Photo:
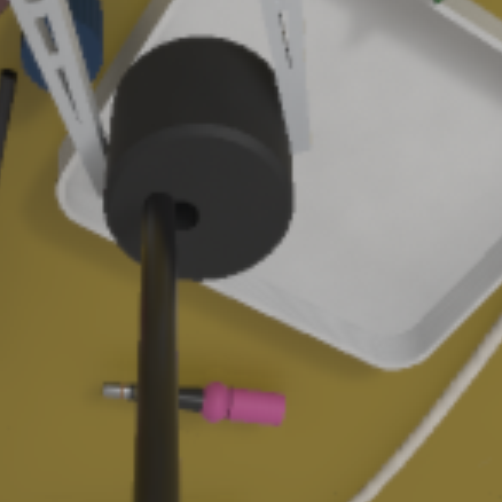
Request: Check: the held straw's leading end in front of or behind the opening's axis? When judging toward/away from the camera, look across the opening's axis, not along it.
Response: In front

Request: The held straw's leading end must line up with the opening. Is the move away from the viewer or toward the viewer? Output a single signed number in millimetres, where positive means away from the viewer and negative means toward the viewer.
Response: 7

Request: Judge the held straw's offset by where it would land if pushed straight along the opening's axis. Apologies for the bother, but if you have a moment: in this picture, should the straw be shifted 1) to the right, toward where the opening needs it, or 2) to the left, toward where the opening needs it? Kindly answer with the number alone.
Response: 1

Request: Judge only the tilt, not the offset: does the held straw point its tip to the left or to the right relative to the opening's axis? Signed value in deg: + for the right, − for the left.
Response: -1

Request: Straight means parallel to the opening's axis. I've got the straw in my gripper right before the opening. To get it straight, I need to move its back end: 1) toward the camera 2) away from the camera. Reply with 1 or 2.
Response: 2

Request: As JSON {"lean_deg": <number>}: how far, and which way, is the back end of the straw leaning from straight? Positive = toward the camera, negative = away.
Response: {"lean_deg": 14}

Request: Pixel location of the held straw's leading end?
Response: (159, 207)

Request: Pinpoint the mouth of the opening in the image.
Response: (181, 216)

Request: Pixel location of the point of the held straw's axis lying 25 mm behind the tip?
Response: (158, 265)

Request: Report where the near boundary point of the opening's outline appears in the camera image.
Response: (182, 201)

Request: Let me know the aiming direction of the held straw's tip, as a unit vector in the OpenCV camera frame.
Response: [0.02, -0.59, 0.81]

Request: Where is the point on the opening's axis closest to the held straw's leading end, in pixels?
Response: (180, 237)

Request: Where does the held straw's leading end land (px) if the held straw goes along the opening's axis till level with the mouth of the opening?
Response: (160, 186)
